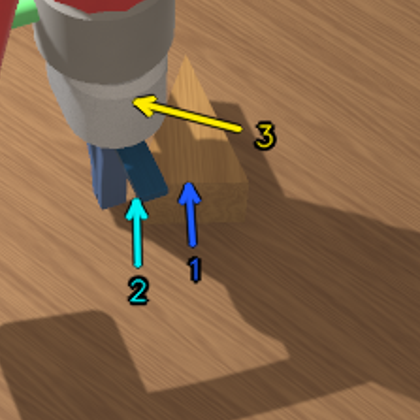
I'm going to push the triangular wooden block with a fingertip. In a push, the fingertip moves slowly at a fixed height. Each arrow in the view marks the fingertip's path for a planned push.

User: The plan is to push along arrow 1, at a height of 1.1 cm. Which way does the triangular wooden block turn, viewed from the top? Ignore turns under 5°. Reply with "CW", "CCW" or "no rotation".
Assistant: no rotation
